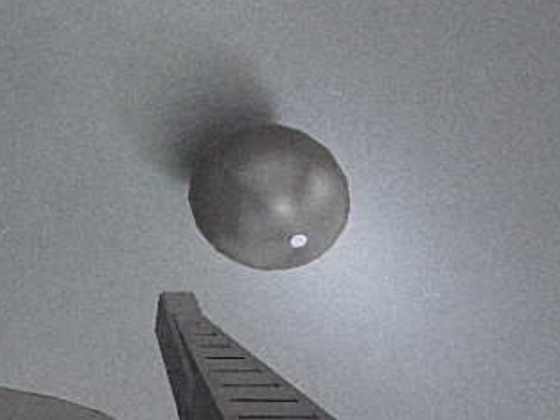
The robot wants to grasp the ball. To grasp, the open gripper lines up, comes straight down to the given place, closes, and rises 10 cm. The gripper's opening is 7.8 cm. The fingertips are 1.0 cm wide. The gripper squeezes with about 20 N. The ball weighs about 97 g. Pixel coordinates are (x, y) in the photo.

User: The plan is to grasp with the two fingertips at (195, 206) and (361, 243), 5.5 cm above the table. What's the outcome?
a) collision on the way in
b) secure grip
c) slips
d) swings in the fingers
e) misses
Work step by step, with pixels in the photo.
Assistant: Way in: clear.
The fingers overlap it by 1.3 cm from their tips.
They meet a corner or a slope.
That's too steep for friction to hold.
Answer: c
